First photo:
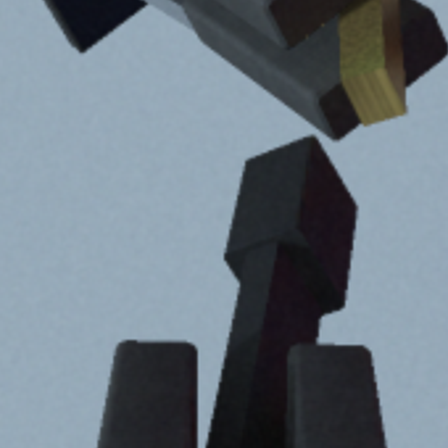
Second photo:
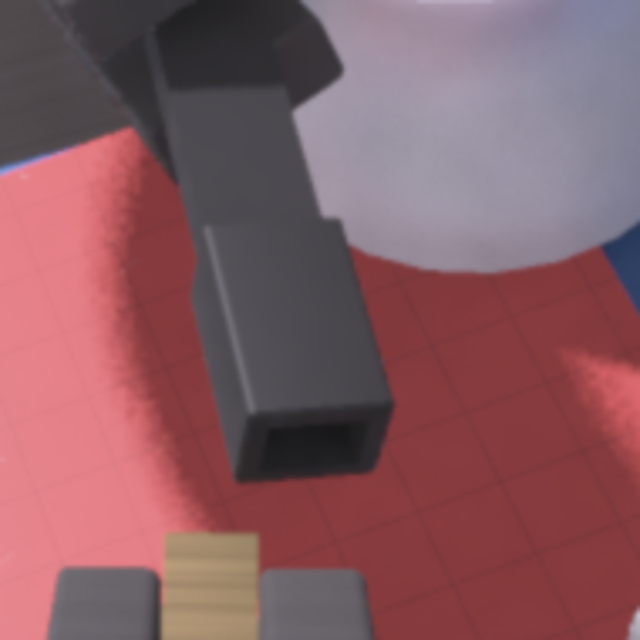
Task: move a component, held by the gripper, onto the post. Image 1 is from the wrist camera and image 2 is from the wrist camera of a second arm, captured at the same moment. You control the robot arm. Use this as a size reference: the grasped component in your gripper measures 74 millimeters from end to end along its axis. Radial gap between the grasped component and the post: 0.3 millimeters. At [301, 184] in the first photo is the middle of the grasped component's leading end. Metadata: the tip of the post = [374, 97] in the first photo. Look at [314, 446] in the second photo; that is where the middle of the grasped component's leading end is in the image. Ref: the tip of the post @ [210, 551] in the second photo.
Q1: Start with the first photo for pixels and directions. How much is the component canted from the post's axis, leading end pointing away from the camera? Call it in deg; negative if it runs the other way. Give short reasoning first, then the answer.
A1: If it were straight, the component would be seen about 43° from end-on
It's seen about 34° from end-on
Its tail end leans 43 - 34 = 9° toward the camera, so its leading end points away from the camera
Answer: 9
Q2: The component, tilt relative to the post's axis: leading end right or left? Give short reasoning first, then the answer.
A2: Leading end at [301, 184]
30 mm back along its center line: [272, 347]
If it were straight, that would be at [303, 384]
The difference has a component of 29.1 px left
At about 9.8 px/mm, that's 29.1 / 9.8 = 3.0 mm
Its tail end leans asin(3.0 / 30) = 6° that way, so its leading end points right
Answer: Right
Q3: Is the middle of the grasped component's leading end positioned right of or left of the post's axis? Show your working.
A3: Leading end at [301, 184], post at [374, 97]
Gap along the axis ≈ 1.7 mm
Pushed straight on, it lands at [301, 173]
Its miss has a component of 74.7 px left
Scale that way ≈ 8.91 px/mm
Offset = 74.7 / 8.91 = 8.4 mm
Answer: Left
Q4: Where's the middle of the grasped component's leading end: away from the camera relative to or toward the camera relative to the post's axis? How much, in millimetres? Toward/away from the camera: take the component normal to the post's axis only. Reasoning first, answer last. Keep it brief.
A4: The first photo: leading end at [301, 184], post at [374, 97]
The second photo: leading end at [314, 446], post at [210, 551]
Let g be the gap along the axis, d the offset away from the first photo's camera, and s the offset to the right in the first photo
s ≈ -8.4 mm
In the first photo it looks 9.4 mm out along the axis: 0.66 g + 0.76 d + 0.02 s = 9.4
In the second photo it looks 7.8 mm across the axis (right is positive): 0.94 d + 0.33 s = 7.8
Solving: g = 1.5 mm, d = 11.2 mm
Answer: Away, 11.2 mm
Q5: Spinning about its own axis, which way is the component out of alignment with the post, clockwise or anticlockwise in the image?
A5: It's out anticlockwise.
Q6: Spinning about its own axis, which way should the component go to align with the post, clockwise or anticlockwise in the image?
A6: It should go clockwise.
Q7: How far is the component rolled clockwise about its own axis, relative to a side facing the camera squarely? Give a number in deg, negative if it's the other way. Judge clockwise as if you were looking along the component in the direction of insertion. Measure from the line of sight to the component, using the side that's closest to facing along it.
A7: -36
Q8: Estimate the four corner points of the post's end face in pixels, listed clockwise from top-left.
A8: [340, 81], [384, 67], [407, 114], [363, 126]
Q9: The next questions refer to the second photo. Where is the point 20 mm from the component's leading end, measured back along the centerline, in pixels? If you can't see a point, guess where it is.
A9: [261, 247]
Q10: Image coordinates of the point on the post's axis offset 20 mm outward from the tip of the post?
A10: [212, 357]
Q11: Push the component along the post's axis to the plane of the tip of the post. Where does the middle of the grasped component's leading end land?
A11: [314, 464]
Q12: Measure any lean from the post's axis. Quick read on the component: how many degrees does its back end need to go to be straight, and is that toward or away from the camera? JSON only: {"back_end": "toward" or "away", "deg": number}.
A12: {"back_end": "away", "deg": 2}
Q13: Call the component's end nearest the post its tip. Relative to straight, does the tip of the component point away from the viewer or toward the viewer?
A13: away
